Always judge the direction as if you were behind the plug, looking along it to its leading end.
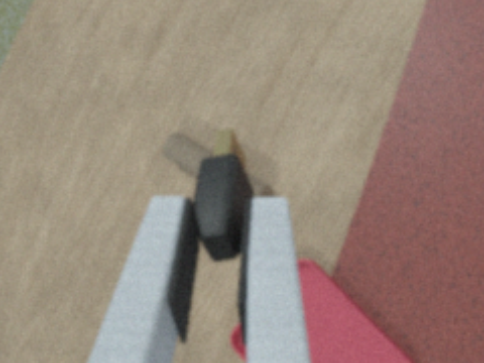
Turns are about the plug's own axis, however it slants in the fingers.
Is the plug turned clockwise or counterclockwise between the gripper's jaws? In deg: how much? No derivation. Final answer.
counterclockwise, 15°
